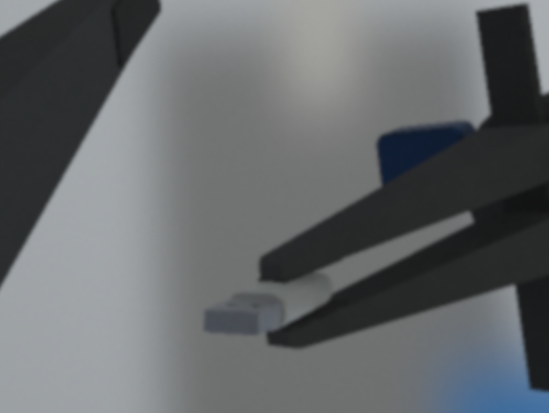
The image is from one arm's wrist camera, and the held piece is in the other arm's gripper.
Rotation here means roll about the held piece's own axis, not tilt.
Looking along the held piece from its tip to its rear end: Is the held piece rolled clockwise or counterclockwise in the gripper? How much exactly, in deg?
clockwise, 6.4°
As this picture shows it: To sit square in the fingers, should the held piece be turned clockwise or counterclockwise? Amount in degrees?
counterclockwise, 6.4°
